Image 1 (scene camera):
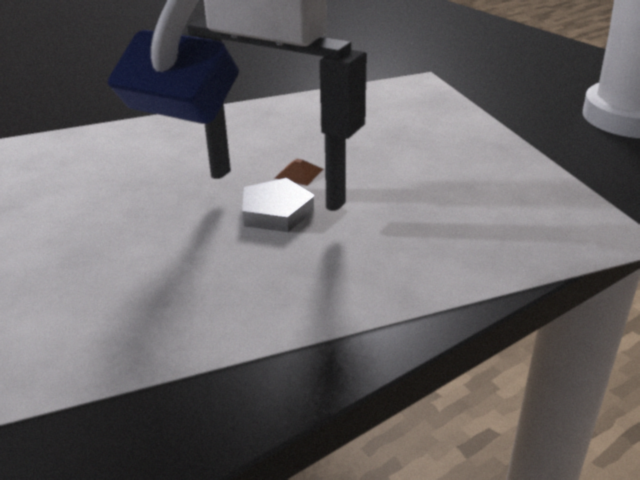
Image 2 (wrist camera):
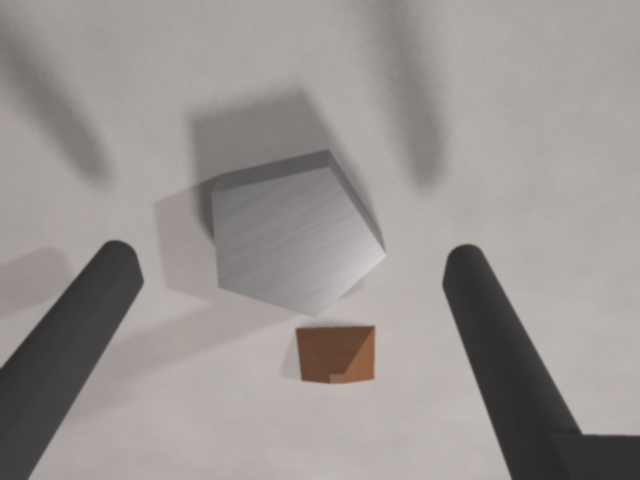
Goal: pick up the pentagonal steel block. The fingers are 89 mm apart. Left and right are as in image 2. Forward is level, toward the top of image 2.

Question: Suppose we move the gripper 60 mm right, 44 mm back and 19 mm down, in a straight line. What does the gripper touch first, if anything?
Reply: The pentagonal steel block
